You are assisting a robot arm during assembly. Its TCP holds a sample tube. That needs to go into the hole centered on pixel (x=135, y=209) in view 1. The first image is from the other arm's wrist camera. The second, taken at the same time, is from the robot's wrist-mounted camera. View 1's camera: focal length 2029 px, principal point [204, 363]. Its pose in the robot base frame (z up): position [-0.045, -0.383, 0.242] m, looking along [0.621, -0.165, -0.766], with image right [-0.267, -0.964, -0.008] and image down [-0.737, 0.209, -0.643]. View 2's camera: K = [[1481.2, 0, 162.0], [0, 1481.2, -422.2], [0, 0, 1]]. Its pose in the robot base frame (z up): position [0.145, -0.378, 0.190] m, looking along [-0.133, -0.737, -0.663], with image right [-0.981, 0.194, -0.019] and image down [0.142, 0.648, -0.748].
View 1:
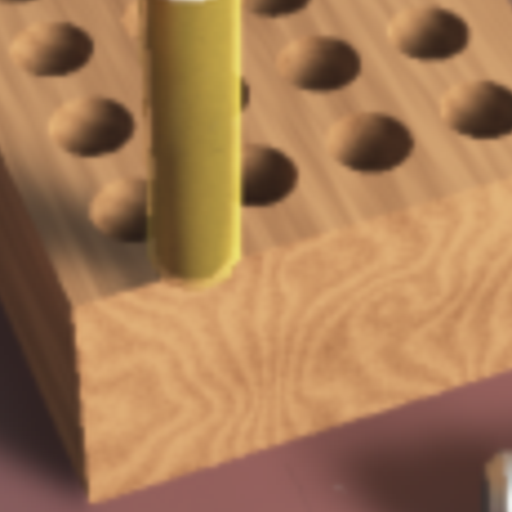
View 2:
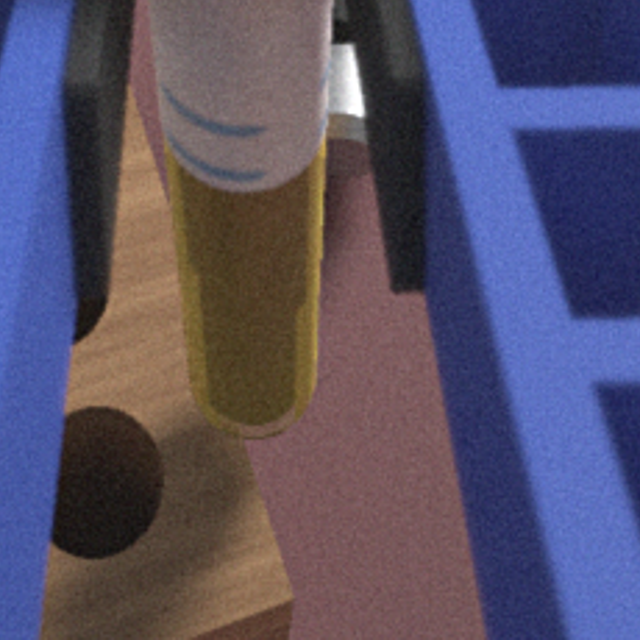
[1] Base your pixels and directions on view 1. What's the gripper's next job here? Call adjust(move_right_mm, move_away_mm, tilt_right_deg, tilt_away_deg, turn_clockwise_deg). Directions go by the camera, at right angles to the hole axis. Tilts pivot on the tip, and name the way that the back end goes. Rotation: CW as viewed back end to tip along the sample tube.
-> adjust(-7.6, 13.9, 0, -2, 0)

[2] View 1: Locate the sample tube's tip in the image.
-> [194, 260]

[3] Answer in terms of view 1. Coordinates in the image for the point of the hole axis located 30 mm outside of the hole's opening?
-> [126, 40]

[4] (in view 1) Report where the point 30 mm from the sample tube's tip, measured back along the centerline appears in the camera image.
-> [190, 82]

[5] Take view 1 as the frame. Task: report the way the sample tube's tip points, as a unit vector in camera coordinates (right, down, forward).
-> [0.01, 0.67, 0.74]

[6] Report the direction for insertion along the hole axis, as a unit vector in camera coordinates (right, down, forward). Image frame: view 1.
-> [0.01, 0.64, 0.77]

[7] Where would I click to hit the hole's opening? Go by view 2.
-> [95, 480]

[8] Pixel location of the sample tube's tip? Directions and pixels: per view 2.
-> [252, 374]

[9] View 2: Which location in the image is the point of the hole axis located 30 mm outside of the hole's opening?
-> [75, 342]

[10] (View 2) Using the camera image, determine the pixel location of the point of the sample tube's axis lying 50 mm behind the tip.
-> [242, 87]

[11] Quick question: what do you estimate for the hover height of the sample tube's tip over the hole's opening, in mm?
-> 4 mm

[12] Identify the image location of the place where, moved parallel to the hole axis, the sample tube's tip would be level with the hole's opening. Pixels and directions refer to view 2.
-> [251, 392]

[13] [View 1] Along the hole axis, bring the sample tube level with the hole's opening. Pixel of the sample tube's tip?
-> [194, 283]

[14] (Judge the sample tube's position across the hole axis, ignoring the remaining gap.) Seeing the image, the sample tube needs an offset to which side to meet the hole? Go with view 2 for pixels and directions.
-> The left
